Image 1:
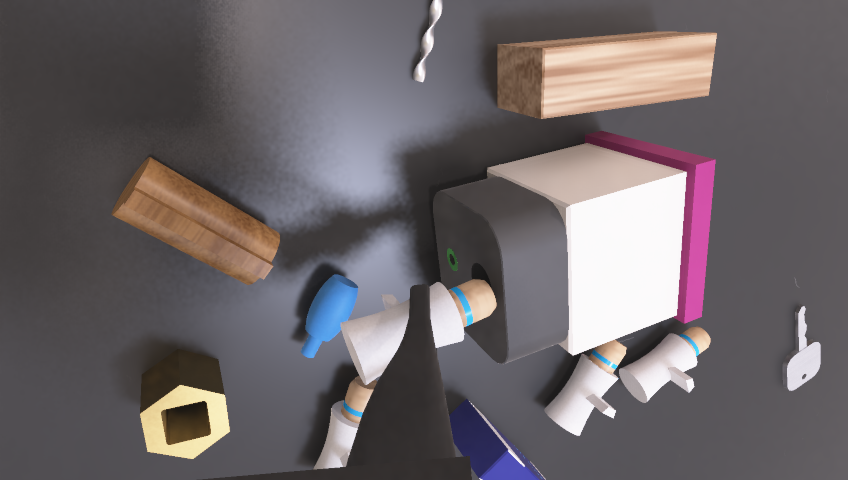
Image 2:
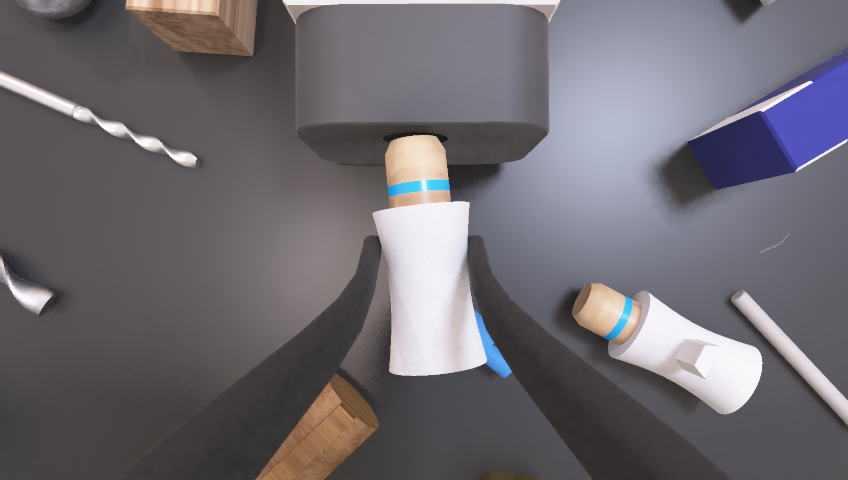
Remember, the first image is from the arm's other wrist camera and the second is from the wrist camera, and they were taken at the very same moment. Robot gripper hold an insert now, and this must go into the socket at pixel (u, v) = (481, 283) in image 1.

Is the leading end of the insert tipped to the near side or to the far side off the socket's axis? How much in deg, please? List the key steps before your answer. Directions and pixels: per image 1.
If it were straight, the insert would be seen about 67° from end-on
It's seen about 70° from end-on
Its back end leans 70 - 67 = 3° to the far side, so its leading end points to the near side
So: Near side, 3 degrees
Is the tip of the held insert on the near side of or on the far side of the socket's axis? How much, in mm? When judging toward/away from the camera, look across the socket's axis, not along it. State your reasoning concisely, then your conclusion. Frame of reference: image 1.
Image 1: leading end at (488, 294), socket at (481, 283)
Image 2: leading end at (413, 140), socket at (415, 139)
Let g be the gap along the axis, d the offset away from image 1's camera, and s the offset downward in image 1
s ≈ 3.9 mm
In image 1 it looks -0.9 mm out along the axis: 0.92 g + 0.39 d = -0.9
In image 2 it looks -0.4 mm across the axis (right is positive): 0.54 d + 0.84 s = -0.4
Solving: g = 1.9 mm, d = -6.8 mm
So: Near side, 6.8 mm
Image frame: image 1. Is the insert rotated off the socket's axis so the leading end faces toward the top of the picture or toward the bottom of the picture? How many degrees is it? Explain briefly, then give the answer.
Leading end at (488, 294)
30 mm back along its center line: (400, 332)
If it were straight, that would be at (398, 323)
The difference has a component of 9.3 px toward the bottom of the picture
At about 3.43 px/mm, that's 9.3 / 3.43 = 2.7 mm
Its back end leans asin(2.7 / 30) = 5° that way, so its leading end points toward the top of the picture
So: Up, 5 degrees
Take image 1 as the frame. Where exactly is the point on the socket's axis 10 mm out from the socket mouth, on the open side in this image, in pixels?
(453, 292)
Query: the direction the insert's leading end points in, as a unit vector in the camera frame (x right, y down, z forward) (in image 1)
[0.89, -0.35, 0.28]
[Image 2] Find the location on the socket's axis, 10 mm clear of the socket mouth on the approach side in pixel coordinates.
(415, 185)
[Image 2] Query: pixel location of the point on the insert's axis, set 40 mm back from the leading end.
(435, 339)
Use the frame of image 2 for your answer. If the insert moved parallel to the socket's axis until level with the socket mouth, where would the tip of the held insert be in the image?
(413, 131)
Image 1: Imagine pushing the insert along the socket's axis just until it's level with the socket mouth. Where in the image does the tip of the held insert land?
(493, 292)
